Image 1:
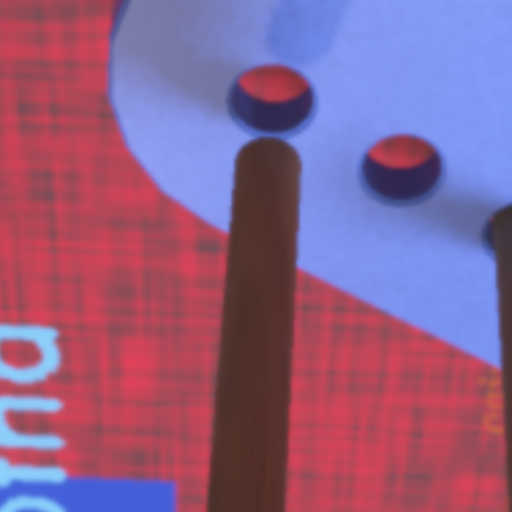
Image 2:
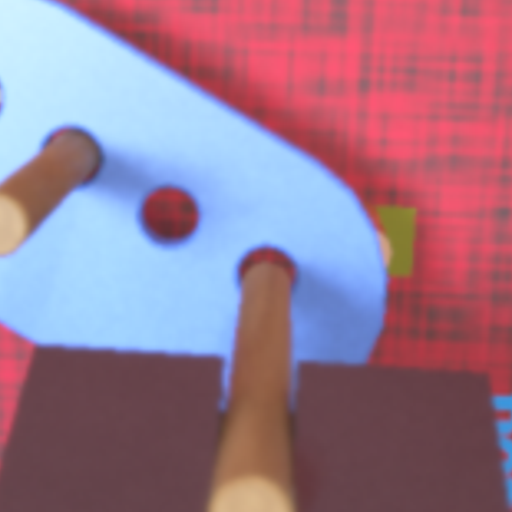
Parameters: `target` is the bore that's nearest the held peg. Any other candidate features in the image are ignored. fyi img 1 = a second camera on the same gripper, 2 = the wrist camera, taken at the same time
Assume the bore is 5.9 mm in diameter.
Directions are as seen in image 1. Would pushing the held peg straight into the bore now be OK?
Yes. It's lined up and straight, so guide it straight in.
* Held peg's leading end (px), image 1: (268, 162)
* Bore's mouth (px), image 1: (272, 102)
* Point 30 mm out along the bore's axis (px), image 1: (254, 385)
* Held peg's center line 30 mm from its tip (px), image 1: (248, 464)
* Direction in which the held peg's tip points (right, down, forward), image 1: [0.06, -0.75, 0.65]
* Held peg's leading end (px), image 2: (266, 286)
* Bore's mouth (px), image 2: (266, 276)
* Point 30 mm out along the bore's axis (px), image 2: (261, 344)
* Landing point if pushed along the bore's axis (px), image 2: (267, 273)
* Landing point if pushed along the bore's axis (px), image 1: (271, 105)
